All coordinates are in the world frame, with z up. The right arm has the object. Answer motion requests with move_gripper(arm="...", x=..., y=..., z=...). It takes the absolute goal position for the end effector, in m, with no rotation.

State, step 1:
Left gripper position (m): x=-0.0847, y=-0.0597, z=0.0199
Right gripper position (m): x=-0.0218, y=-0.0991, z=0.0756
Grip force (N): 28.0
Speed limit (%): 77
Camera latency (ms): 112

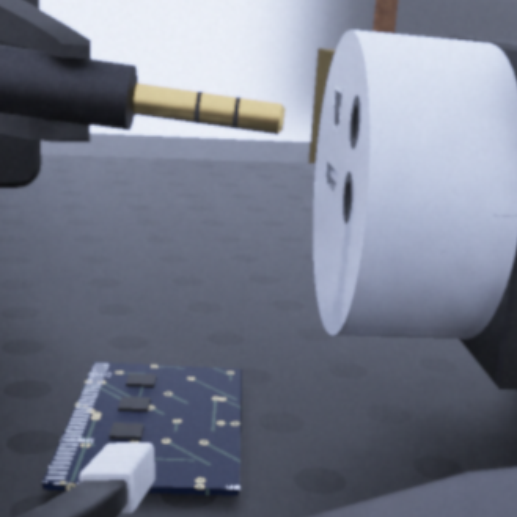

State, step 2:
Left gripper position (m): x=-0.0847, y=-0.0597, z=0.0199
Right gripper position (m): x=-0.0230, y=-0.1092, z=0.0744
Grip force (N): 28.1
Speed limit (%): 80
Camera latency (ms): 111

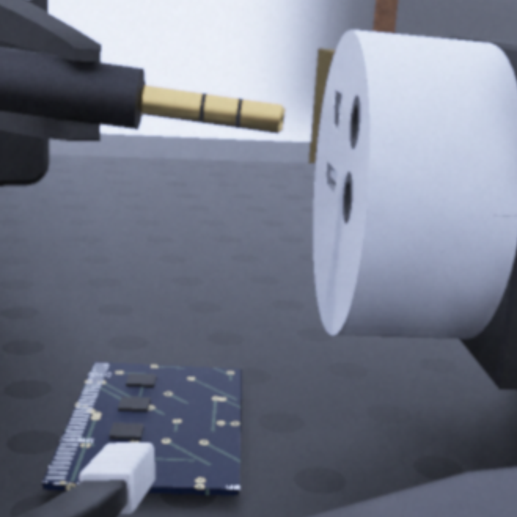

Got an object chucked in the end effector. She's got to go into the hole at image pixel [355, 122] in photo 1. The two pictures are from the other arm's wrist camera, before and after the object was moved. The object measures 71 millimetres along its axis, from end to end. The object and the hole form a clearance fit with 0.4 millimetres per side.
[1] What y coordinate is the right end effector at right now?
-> -0.1092 m
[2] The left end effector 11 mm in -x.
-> move_gripper(arm="left", x=-0.0957, y=-0.0597, z=0.0199)
